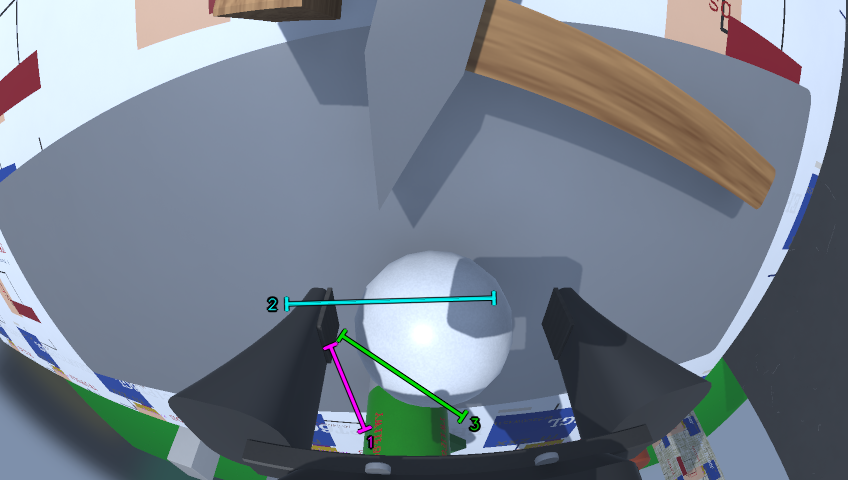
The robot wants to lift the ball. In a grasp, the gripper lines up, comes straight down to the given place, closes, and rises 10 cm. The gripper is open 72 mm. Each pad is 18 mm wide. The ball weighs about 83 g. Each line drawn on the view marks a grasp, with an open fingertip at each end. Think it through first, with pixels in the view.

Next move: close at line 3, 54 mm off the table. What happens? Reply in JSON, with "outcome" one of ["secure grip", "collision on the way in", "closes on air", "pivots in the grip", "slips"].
Open fingertips: (341, 335) and (462, 416)
Way in: clear.
The fingers overlap it by 10 mm from their tips.
They meet a corner or a slope.
That's too steep for friction to hold.
Answer: {"outcome": "slips"}
